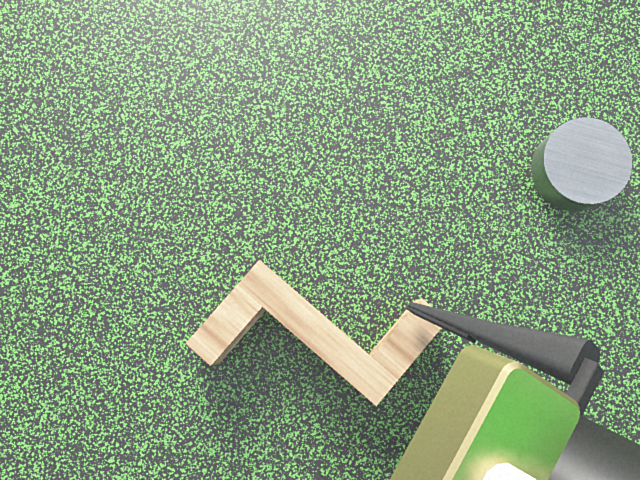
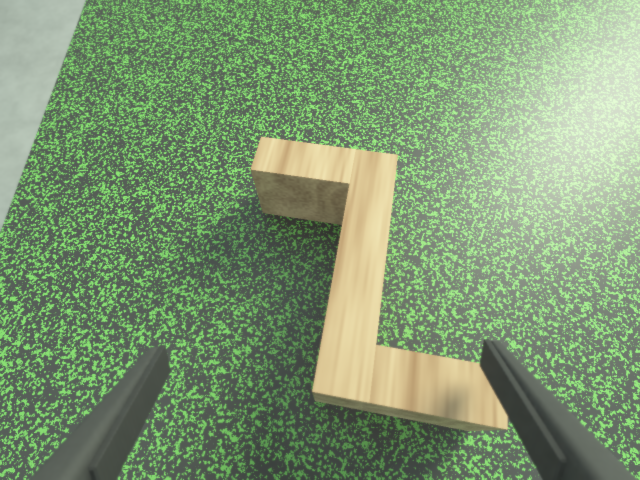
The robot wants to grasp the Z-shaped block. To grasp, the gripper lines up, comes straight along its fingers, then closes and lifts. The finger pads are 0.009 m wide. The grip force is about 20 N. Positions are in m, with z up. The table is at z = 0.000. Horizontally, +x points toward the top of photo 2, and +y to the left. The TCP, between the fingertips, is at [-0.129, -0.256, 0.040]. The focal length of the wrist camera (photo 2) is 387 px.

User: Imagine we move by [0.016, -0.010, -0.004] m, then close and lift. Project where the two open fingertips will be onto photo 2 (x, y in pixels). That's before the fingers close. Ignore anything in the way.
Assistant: [217, 306] and [500, 301]

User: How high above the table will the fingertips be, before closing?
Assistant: 0.036 m

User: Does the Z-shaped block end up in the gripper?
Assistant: No

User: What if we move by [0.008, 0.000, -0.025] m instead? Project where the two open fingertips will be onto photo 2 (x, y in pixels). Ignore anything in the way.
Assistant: [199, 345] and [450, 340]

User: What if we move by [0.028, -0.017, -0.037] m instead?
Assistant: [258, 302] and [477, 298]

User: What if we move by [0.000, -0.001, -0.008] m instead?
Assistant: [180, 362] and [472, 357]

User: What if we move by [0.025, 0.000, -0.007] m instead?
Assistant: [191, 281] and [459, 276]

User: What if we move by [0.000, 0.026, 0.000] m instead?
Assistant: [73, 357] and [384, 352]

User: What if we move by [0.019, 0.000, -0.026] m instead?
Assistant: [204, 317] and [445, 312]
